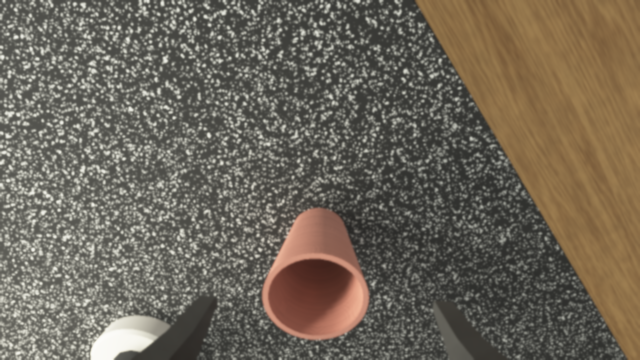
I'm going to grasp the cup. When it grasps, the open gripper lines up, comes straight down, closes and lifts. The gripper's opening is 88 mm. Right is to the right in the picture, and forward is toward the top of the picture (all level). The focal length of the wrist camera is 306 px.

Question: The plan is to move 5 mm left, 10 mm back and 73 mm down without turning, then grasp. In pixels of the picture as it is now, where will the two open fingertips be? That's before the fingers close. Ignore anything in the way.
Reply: (249, 232) and (385, 235)

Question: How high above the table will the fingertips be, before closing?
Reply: 61 mm

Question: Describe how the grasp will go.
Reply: It slips out as the fingers close.
